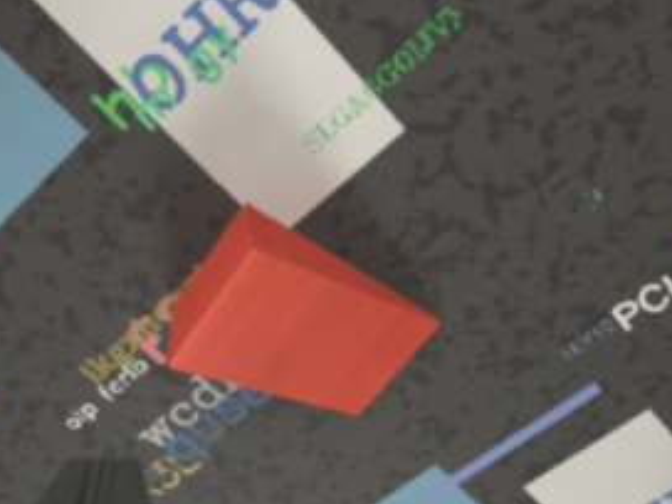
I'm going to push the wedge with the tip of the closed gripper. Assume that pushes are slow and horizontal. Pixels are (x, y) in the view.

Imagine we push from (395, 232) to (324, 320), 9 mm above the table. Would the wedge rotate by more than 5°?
Yes
